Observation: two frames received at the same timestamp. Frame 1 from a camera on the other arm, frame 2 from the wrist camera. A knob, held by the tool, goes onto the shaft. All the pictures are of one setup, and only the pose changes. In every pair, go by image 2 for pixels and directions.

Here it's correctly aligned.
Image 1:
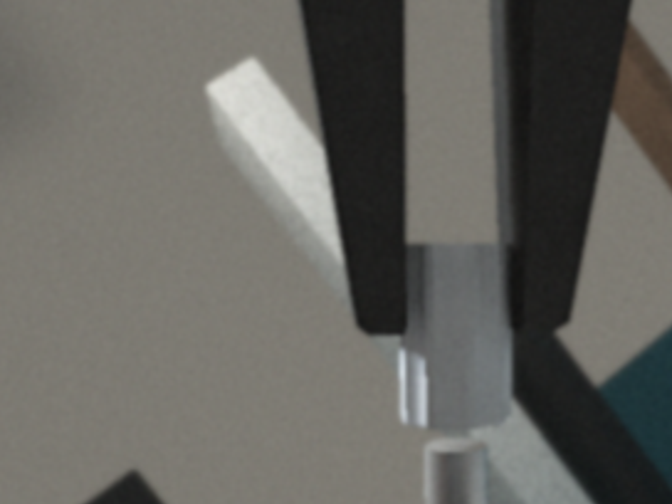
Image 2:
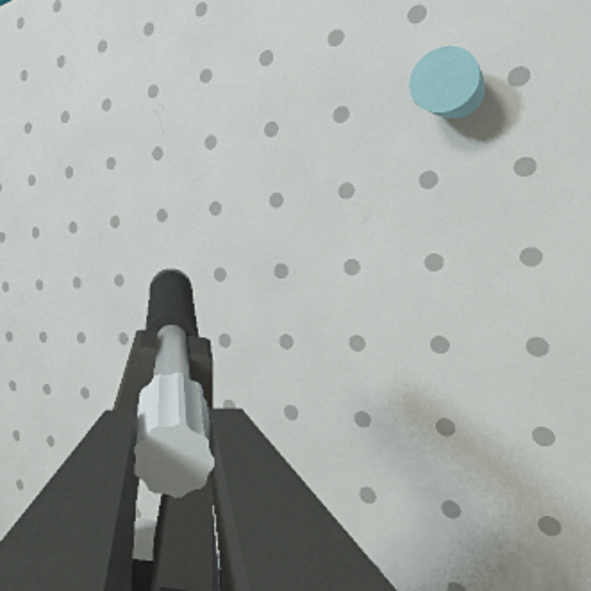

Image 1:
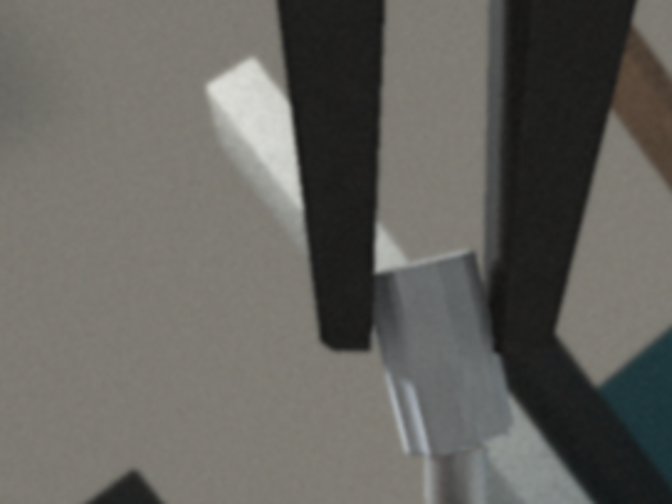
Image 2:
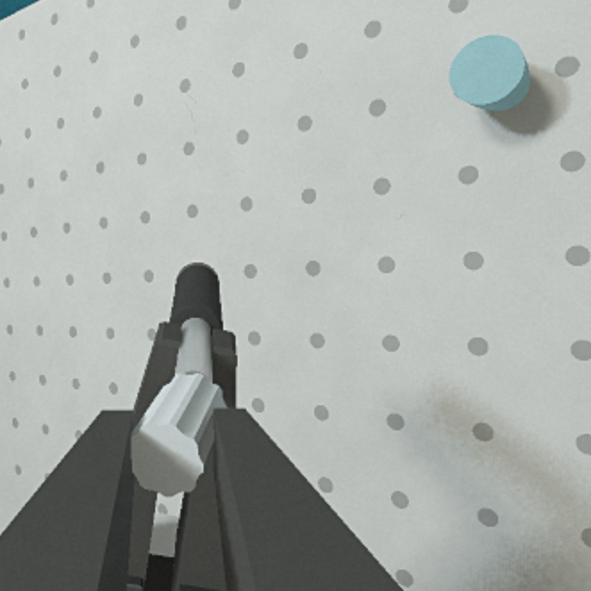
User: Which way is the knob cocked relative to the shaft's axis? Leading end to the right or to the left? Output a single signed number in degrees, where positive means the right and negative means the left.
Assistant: +13

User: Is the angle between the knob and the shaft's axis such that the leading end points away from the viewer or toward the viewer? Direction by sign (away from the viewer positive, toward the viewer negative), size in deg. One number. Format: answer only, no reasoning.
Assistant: -1

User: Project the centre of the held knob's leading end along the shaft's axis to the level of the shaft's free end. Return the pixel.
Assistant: [193, 400]

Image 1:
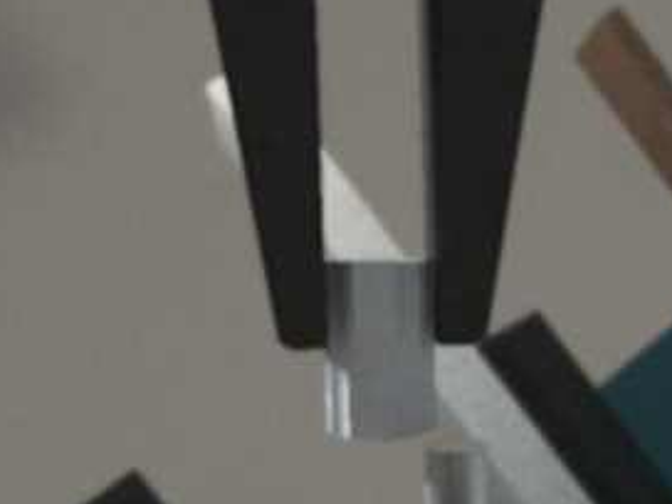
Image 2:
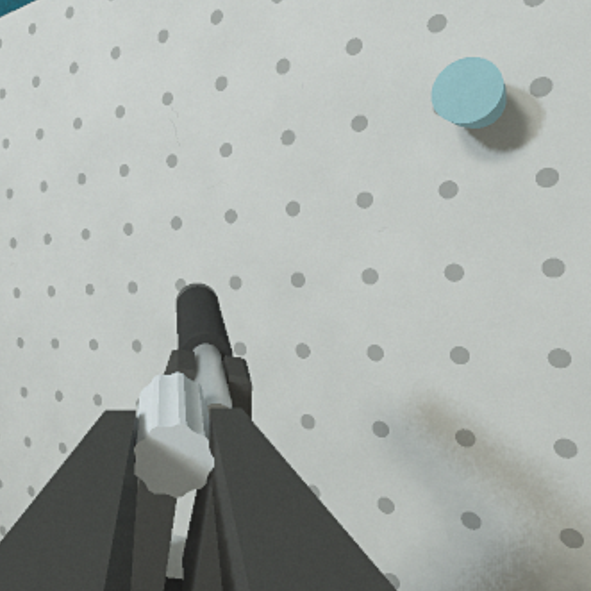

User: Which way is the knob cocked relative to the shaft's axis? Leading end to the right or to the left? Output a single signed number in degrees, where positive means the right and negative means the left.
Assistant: 0

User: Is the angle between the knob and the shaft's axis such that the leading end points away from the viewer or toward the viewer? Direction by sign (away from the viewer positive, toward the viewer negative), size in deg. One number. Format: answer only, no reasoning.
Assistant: 0

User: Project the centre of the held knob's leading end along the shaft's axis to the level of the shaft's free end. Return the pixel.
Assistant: [172, 400]
